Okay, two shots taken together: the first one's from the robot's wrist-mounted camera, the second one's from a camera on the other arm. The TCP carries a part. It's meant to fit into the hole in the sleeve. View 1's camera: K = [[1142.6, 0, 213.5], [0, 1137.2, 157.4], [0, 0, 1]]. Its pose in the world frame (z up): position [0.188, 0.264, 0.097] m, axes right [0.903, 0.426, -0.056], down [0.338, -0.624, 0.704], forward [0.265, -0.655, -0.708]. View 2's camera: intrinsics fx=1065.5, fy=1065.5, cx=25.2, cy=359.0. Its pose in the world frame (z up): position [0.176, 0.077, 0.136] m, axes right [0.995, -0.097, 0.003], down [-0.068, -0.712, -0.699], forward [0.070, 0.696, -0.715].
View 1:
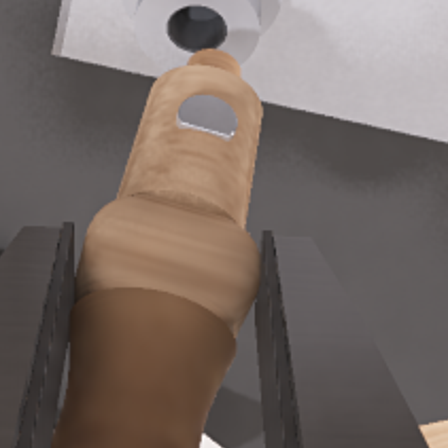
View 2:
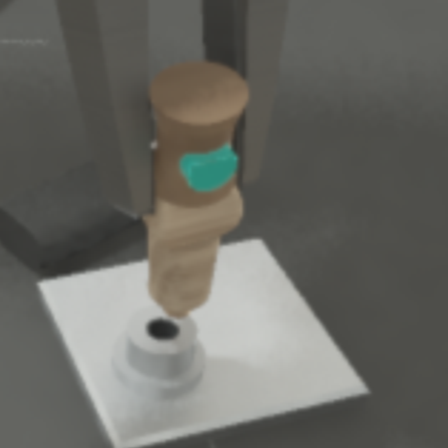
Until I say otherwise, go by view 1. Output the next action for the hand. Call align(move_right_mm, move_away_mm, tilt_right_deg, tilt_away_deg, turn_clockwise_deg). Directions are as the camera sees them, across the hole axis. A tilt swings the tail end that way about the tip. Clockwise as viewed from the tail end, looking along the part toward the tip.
align(-1.9, -0.6, 6, -5, 0)
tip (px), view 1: [214, 68]
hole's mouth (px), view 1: [196, 29]
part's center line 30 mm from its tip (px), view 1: [148, 350]
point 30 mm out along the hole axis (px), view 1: [169, 280]
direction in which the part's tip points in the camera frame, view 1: [0.16, -0.75, 0.64]
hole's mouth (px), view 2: [162, 329]
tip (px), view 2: [177, 307]
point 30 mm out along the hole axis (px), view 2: [181, 180]
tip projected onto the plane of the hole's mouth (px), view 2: [174, 327]
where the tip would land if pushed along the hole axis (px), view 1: [217, 36]
